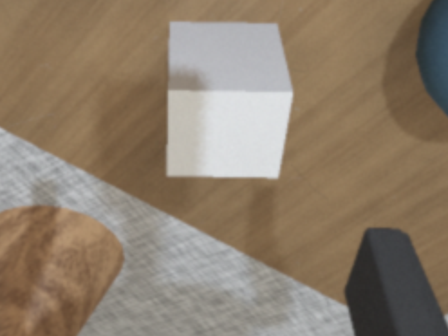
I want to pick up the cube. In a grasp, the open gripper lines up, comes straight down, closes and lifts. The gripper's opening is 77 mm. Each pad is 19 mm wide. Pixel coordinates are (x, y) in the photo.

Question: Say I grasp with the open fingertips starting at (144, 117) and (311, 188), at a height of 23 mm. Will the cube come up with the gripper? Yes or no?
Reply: No
